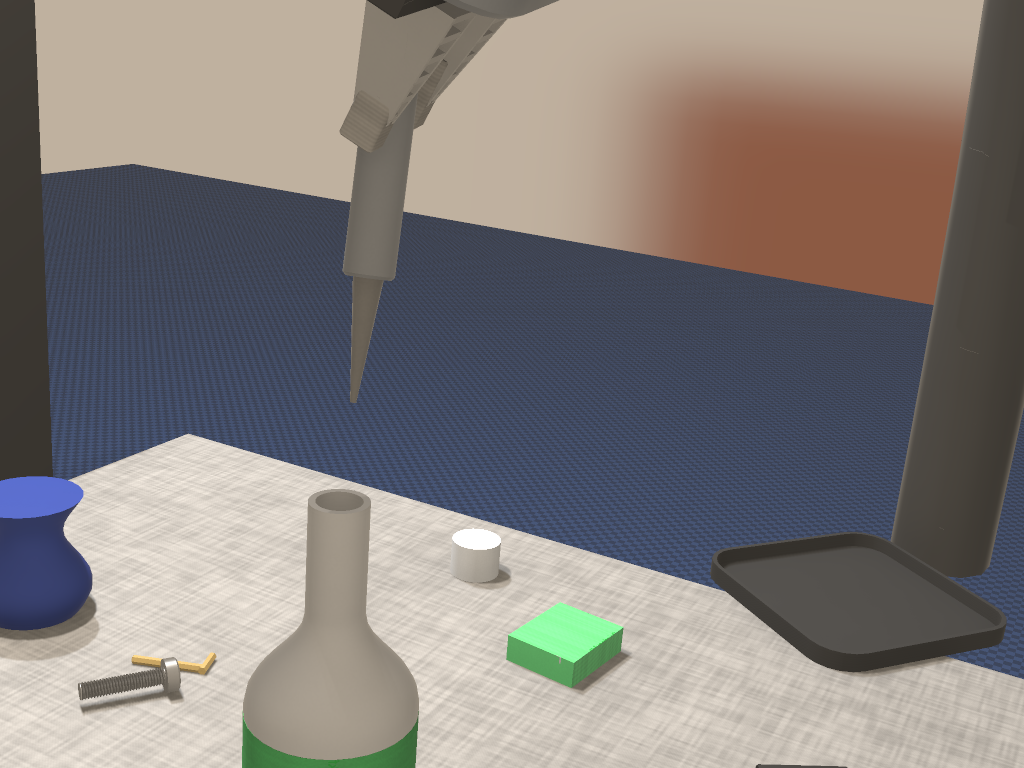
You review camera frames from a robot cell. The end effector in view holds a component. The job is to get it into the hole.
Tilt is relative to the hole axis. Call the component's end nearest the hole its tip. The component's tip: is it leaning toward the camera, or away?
toward
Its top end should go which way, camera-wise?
Toward the camera.
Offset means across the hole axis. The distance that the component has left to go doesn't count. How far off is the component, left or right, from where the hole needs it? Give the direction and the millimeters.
3 mm right
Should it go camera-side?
No.
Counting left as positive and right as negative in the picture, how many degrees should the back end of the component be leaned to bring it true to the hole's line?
4.7°
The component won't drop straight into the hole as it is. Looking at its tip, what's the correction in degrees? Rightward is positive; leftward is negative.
+4.7°
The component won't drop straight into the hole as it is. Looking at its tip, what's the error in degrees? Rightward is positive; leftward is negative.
-4.7°
